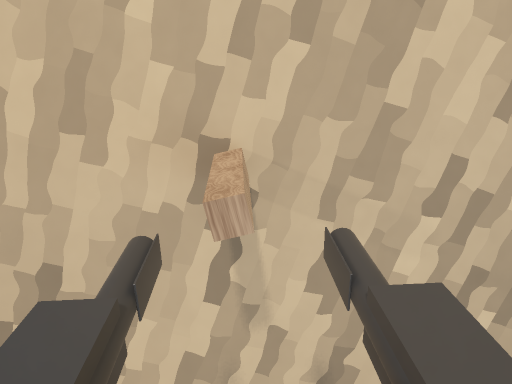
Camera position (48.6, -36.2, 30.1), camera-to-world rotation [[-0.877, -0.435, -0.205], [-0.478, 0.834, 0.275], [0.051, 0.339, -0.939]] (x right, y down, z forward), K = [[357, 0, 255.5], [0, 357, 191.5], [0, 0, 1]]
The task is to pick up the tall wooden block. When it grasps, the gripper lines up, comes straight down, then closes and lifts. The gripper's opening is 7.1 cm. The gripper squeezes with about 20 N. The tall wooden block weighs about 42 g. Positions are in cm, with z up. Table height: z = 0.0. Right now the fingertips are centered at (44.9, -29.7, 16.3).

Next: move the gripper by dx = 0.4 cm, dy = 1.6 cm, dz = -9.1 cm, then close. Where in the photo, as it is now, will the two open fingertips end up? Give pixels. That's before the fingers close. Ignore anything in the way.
(172, 199) and (276, 196)

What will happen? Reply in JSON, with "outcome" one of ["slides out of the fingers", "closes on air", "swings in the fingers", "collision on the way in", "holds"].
{"outcome": "holds"}
